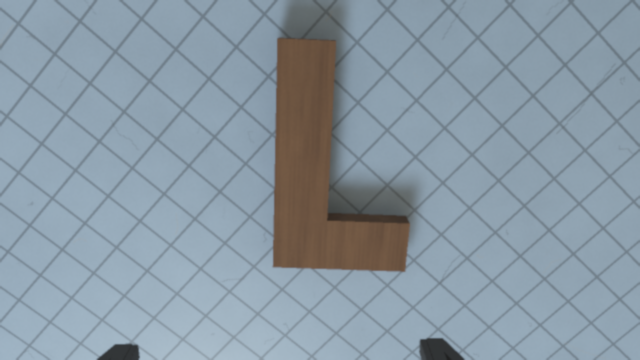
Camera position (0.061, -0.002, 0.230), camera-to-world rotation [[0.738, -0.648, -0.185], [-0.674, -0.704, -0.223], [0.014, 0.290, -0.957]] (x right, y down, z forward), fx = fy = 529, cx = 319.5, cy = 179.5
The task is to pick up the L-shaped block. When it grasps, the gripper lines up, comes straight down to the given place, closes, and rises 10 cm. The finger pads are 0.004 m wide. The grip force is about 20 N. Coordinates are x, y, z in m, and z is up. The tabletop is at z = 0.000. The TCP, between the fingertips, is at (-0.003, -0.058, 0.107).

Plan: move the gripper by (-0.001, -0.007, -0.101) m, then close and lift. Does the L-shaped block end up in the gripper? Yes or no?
No

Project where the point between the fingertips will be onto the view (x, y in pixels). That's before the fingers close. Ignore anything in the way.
(301, 227)

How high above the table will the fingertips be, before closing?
0.007 m

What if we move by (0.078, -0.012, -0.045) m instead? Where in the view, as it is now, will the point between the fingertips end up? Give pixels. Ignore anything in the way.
(484, 150)
